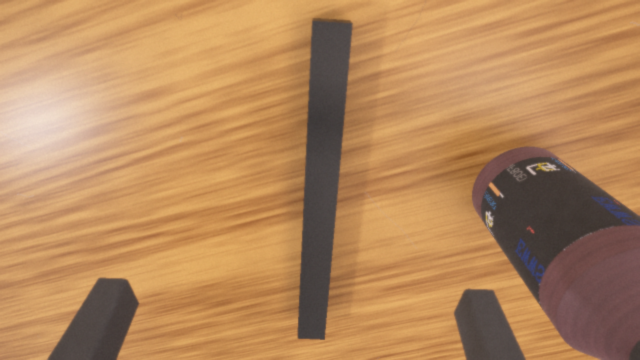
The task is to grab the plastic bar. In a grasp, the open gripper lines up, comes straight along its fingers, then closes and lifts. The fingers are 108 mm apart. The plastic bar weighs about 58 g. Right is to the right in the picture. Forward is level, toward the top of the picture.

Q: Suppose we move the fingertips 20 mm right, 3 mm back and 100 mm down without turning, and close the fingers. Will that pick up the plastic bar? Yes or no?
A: Yes
